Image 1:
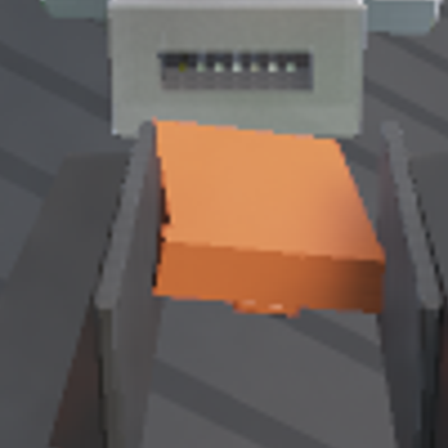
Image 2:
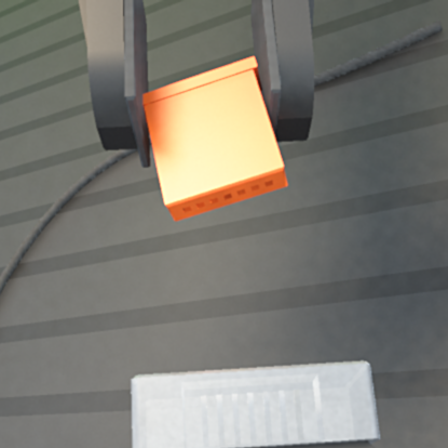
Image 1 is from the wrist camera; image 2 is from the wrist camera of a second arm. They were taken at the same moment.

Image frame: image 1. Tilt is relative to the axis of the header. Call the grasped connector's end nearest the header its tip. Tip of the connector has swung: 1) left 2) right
1

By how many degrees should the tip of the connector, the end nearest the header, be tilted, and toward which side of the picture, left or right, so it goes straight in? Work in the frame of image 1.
9.3° to the right

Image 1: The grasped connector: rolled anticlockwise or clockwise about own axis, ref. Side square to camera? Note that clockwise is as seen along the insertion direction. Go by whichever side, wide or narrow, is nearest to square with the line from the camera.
Clockwise

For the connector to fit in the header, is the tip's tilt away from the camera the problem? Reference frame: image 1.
No

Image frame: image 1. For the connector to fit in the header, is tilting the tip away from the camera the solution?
Yes

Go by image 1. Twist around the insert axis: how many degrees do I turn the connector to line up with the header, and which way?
11.7°, counterclockwise

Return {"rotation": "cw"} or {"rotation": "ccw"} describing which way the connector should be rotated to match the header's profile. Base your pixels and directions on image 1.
{"rotation": "ccw"}

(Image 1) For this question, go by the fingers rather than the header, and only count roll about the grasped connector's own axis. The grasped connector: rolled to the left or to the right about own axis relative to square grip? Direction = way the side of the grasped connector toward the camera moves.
Right

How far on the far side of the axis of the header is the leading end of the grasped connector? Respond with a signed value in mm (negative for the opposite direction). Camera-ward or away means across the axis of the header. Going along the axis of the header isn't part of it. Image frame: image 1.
-2

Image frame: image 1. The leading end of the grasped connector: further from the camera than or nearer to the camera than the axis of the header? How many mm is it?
2 mm nearer
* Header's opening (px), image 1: x=235, y=72
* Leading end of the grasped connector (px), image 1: x=241, y=149
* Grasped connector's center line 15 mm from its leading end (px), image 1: x=266, y=240
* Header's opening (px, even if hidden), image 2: x=249, y=381
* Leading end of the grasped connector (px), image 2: x=227, y=196
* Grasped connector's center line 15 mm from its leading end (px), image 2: x=206, y=115
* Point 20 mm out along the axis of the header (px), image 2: x=238, y=241
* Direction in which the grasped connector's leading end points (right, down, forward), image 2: [0.22, 0.89, -0.40]
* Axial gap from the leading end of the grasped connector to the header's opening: 26 mm
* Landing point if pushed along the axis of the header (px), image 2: x=240, y=379
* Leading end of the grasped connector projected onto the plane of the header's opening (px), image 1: x=245, y=57
